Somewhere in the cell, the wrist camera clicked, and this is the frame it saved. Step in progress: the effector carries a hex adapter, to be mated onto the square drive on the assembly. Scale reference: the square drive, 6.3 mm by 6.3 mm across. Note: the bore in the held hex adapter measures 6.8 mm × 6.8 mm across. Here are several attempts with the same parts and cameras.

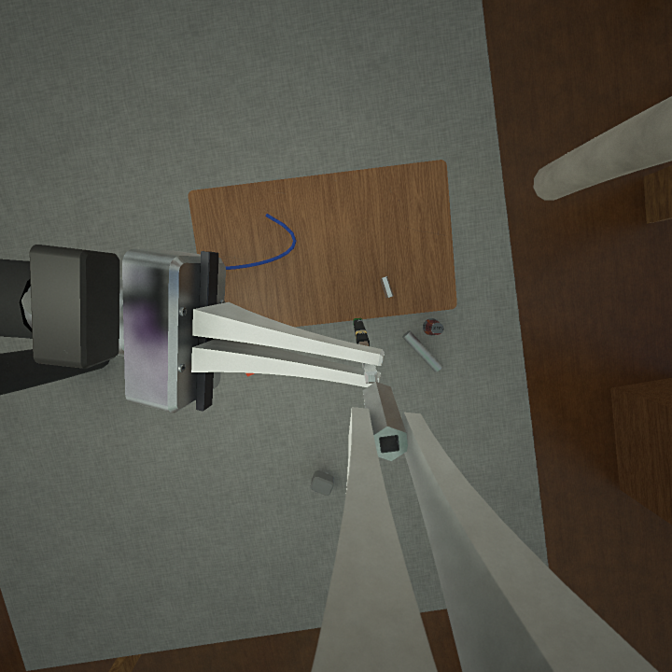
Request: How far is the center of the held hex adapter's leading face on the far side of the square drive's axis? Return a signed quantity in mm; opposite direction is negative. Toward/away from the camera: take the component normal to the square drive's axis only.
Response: 1.7

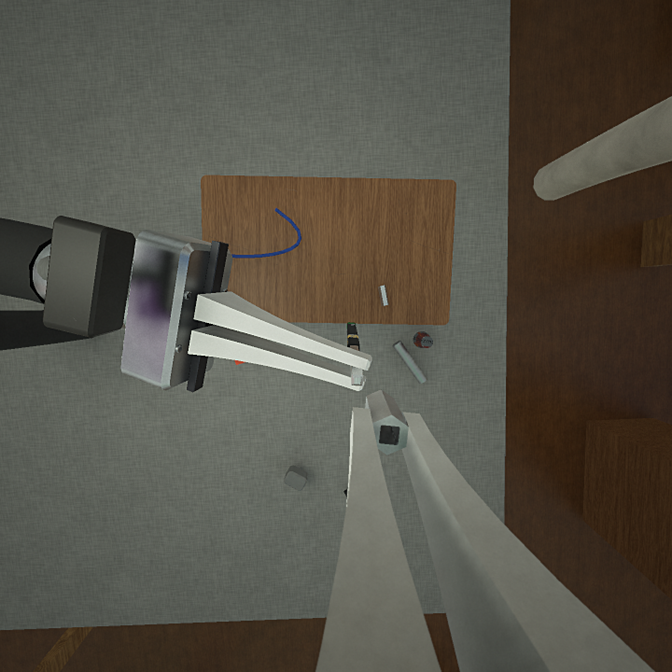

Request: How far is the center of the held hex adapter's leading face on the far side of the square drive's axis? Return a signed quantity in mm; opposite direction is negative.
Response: 2.7
